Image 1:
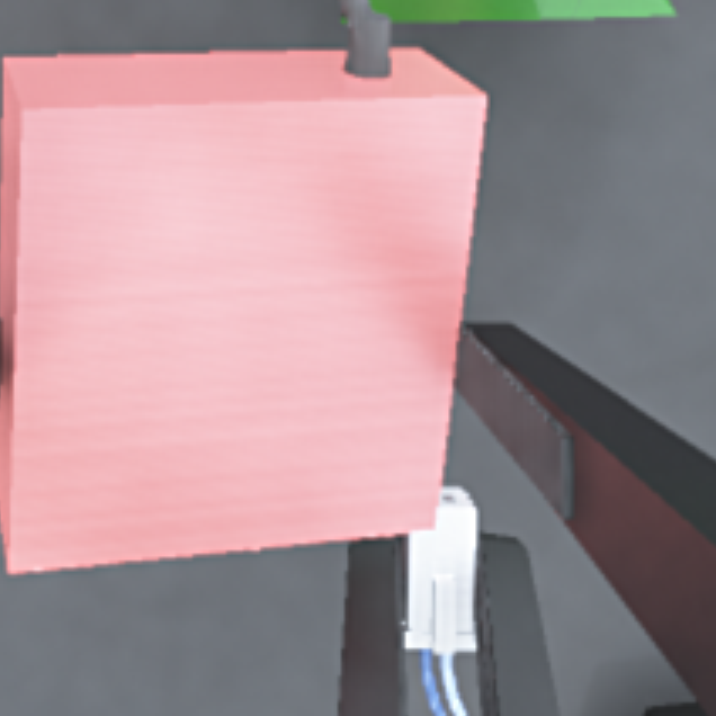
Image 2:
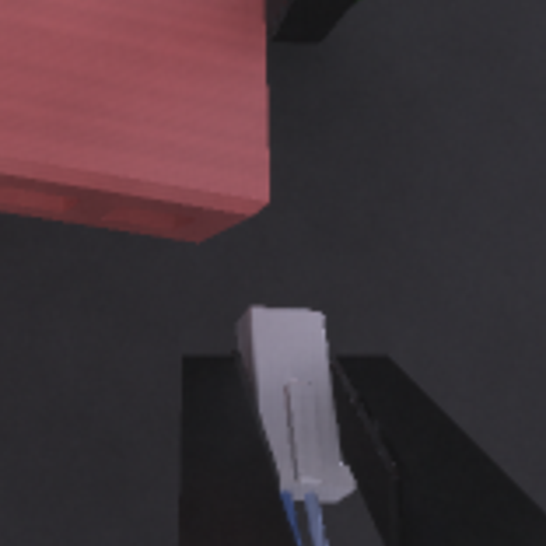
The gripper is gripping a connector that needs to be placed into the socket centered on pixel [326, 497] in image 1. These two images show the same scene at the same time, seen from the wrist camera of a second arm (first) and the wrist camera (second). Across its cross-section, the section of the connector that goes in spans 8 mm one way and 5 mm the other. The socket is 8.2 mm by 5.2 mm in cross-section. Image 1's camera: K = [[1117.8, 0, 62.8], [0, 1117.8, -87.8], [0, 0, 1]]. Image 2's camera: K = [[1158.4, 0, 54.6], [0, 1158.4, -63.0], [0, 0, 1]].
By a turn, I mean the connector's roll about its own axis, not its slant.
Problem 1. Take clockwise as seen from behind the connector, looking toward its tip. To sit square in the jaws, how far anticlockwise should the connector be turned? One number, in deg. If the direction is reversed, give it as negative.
12.1

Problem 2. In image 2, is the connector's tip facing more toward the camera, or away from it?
away

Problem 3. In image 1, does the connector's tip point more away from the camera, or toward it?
toward

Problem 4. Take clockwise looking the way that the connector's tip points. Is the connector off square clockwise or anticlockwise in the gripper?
clockwise
